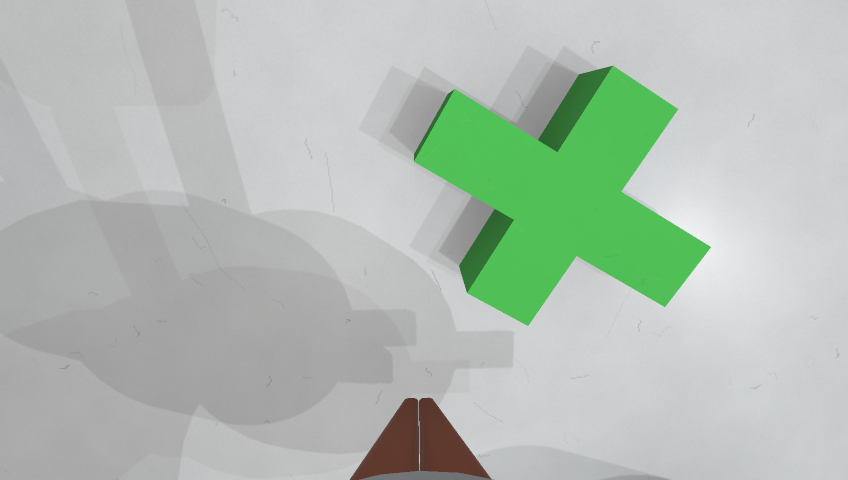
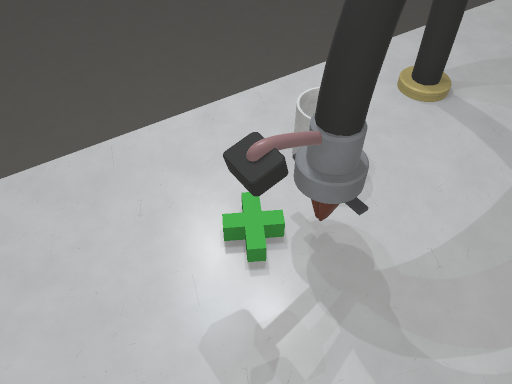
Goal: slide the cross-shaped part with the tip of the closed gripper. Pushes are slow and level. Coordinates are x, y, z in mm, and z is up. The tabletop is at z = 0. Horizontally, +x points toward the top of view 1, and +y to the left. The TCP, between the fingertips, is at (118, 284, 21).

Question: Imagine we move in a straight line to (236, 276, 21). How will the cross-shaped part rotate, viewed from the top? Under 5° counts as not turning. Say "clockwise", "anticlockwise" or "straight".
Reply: clockwise

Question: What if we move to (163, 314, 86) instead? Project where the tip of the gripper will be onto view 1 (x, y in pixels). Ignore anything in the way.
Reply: (255, 428)
